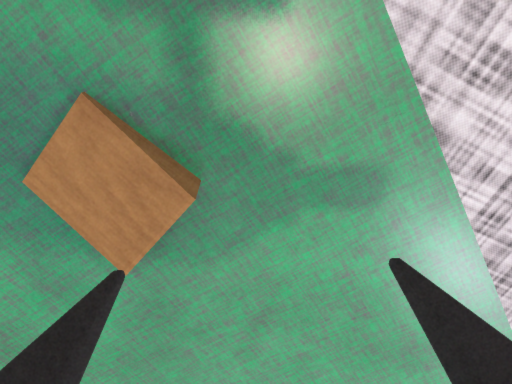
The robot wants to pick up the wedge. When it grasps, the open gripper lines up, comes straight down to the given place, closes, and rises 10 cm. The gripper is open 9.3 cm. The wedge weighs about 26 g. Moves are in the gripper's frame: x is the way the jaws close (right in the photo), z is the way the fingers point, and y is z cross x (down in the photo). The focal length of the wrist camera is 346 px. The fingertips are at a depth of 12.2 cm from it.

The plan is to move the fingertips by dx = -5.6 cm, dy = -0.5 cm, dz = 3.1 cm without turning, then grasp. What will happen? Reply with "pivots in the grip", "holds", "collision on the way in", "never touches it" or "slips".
never touches it

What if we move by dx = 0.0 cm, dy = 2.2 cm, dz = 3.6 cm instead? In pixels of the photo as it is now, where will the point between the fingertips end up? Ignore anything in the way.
(256, 256)

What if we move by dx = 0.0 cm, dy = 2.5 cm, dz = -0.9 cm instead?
(260, 338)

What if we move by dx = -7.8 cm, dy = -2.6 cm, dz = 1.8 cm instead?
(40, 187)
